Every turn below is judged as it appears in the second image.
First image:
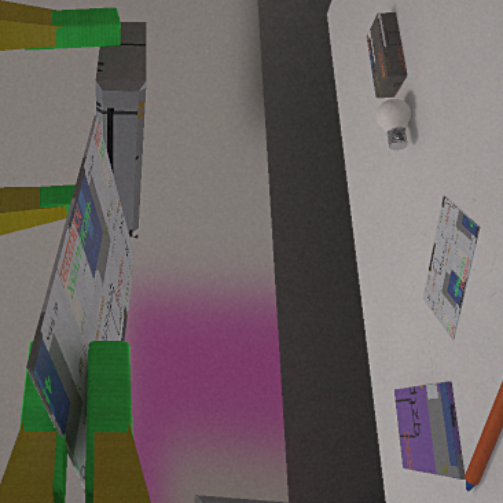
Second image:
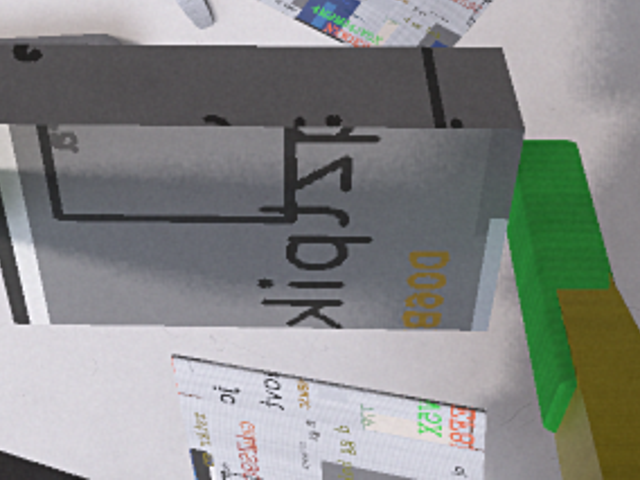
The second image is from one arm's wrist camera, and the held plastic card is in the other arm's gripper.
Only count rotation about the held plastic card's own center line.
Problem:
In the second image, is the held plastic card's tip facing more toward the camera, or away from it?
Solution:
toward

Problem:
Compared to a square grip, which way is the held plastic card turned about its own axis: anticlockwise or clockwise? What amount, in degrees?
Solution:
clockwise, 13 degrees

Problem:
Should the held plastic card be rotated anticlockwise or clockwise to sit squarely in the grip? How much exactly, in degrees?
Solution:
anticlockwise, 13 degrees
